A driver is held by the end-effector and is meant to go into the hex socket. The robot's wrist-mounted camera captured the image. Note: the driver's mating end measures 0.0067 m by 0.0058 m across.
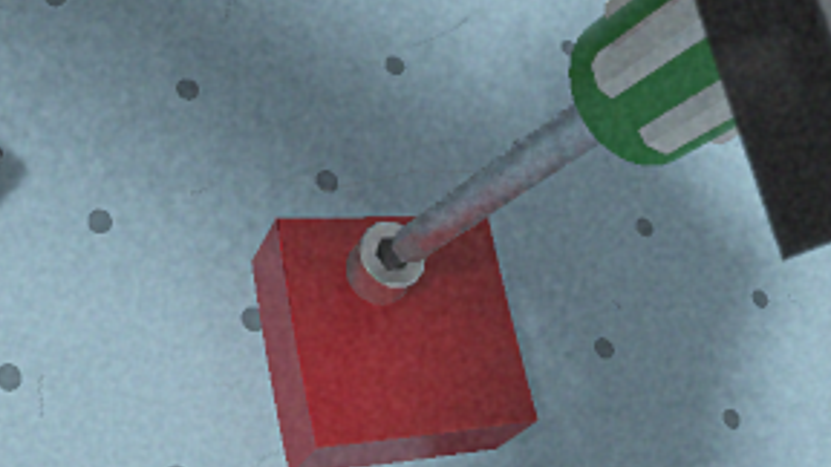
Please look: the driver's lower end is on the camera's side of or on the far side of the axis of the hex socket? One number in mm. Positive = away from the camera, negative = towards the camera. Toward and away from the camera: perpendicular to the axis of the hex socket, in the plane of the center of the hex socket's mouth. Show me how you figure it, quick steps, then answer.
Leading end at [407, 247], hex socket at [393, 253]
Gap along the axis ≈ 2.6 mm
Pushed straight in, it lands at [402, 253]
Its miss has a component of 6.2 px away from the camera
Scale that way ≈ 4.64 px/mm
Offset = 6.2 / 4.64 = 1.3 mm
So: 1.3
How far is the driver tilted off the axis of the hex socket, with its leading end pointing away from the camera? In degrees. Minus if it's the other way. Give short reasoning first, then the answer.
If it were straight, the driver would be seen about 32° from end-on
It's seen about 27° from end-on
Its tail end leans 32 - 27 = 5° towards the camera, so its leading end points away from the camera
So: 5
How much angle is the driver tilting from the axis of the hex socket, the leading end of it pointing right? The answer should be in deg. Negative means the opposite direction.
-6
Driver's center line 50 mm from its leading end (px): [534, 158]
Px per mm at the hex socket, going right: 5.5
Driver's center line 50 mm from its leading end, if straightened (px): [525, 110]
